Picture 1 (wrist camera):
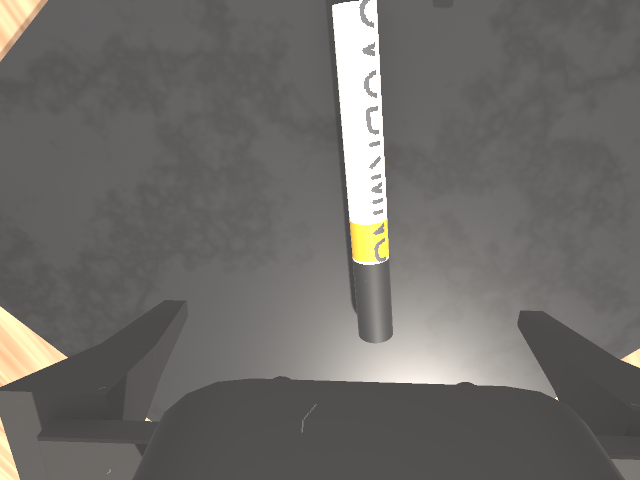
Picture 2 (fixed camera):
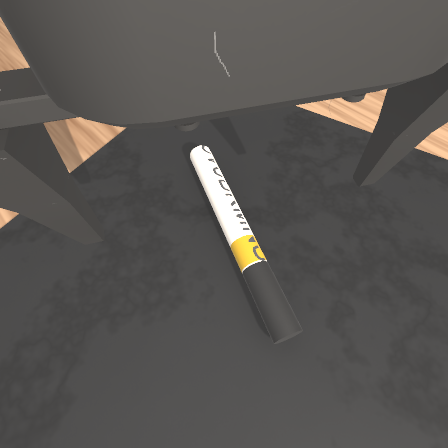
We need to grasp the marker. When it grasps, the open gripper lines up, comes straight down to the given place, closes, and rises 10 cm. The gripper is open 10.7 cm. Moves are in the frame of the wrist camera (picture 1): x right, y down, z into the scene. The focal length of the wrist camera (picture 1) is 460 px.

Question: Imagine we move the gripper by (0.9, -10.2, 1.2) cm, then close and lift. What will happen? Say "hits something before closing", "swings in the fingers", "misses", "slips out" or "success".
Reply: slips out

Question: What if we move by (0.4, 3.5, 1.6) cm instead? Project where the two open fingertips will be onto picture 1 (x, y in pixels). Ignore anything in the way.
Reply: (211, 397) and (509, 406)

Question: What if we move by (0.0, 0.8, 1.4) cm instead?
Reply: (197, 323) and (500, 332)

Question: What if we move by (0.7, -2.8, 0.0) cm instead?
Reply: (210, 220) and (541, 229)

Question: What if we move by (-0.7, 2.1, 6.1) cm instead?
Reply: (210, 333) and (444, 340)

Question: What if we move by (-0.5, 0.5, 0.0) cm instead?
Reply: (172, 321) and (503, 331)
